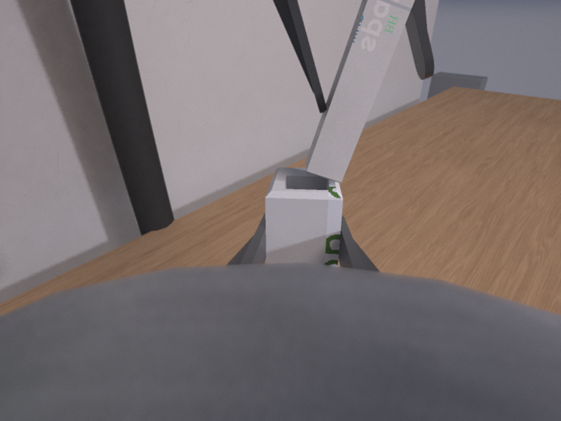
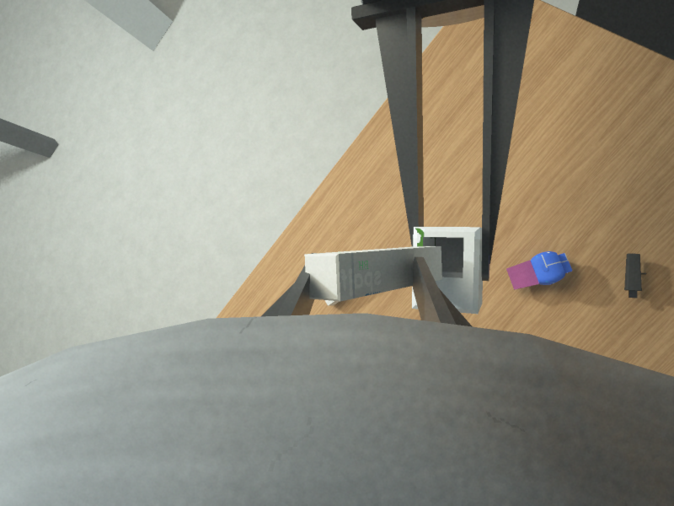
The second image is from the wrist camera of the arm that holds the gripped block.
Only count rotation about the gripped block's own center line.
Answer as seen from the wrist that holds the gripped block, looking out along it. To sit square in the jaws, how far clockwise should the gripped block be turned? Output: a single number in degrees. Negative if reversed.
+5

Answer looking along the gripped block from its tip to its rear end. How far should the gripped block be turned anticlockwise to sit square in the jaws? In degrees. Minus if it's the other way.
+5

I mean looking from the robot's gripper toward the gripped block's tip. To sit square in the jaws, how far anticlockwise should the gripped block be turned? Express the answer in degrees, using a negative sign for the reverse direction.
-5
